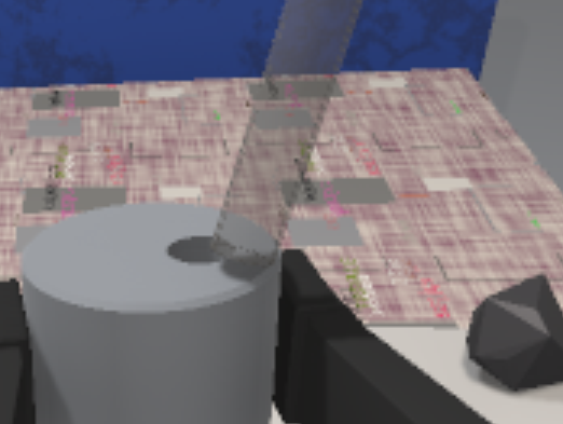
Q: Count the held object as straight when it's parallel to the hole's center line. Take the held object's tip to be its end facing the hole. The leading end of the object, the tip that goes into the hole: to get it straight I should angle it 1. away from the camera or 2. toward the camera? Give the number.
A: 1

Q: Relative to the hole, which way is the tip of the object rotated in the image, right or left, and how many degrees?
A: Left, 15 degrees

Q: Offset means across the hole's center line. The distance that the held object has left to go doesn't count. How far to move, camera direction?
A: 6.4 mm away from the camera.

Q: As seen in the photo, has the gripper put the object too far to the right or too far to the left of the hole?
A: It has put it too far to the right.
